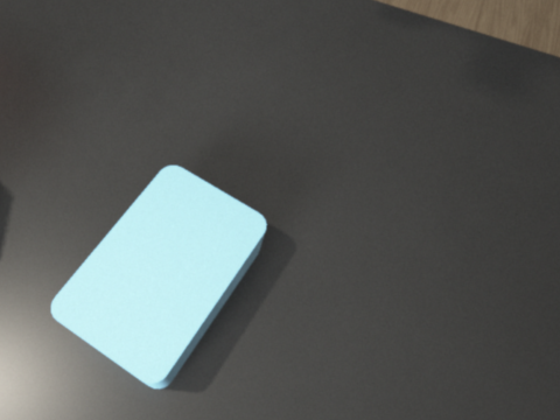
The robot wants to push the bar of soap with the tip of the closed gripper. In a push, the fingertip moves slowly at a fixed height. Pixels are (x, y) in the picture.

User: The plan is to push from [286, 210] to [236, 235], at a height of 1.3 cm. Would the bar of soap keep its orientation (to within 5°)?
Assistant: Yes.
